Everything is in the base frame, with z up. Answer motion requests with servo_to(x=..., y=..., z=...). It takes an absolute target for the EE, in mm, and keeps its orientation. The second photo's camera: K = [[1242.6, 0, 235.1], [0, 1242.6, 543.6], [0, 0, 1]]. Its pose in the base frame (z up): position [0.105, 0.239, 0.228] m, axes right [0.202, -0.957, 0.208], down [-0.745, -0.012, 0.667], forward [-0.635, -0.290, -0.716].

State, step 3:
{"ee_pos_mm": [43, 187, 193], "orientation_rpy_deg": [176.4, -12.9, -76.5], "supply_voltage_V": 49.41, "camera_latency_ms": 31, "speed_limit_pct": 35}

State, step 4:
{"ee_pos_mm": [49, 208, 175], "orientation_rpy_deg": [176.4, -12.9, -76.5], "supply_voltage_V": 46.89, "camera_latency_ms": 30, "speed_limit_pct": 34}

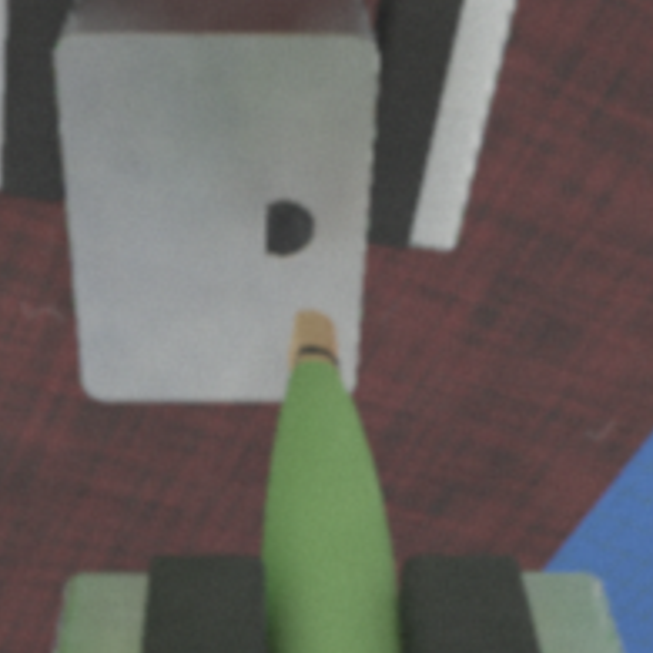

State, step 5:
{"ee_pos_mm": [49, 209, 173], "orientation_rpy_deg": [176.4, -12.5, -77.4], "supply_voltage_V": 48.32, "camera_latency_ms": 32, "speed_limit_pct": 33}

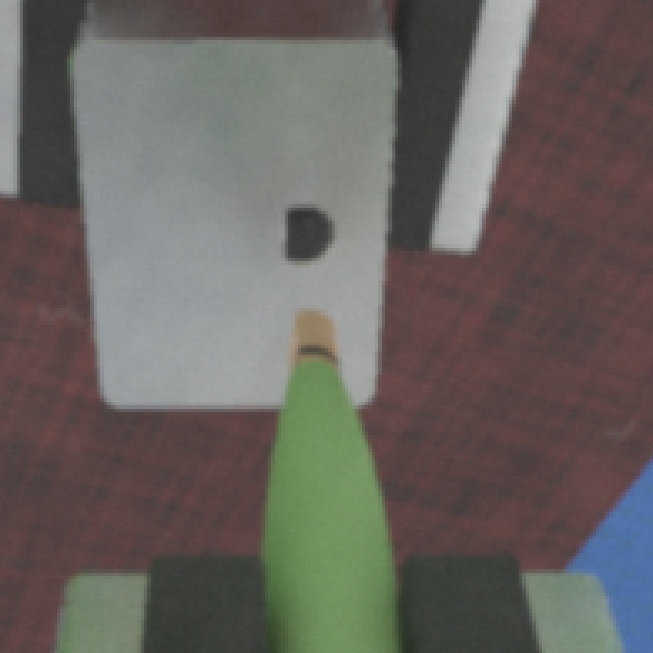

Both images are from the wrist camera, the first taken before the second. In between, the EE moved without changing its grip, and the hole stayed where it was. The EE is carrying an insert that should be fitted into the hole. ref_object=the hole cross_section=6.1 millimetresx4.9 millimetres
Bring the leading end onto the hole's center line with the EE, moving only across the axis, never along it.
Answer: servo_to(x=53, y=210, z=173)
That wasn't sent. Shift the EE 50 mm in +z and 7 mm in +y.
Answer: servo_to(x=49, y=216, z=223)
